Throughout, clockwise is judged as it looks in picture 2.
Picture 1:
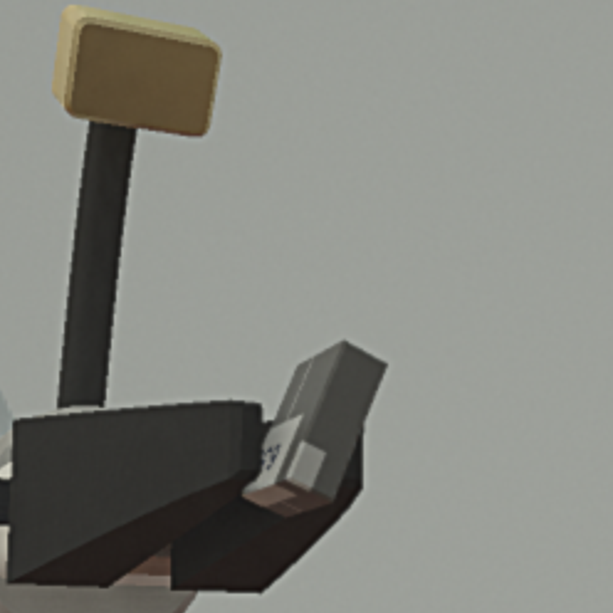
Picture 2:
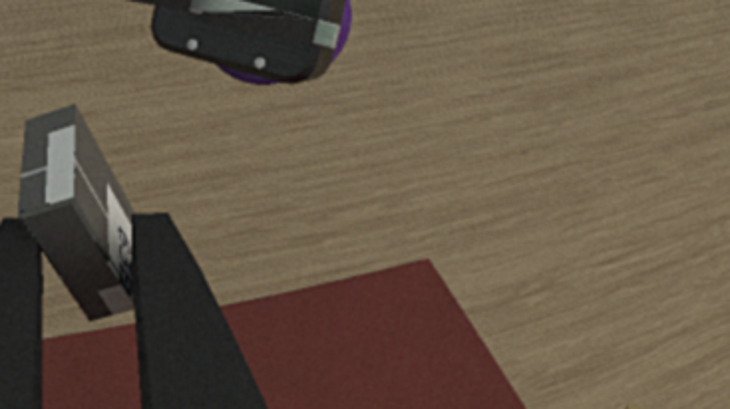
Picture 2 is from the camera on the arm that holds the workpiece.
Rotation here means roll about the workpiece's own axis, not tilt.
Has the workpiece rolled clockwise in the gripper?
No
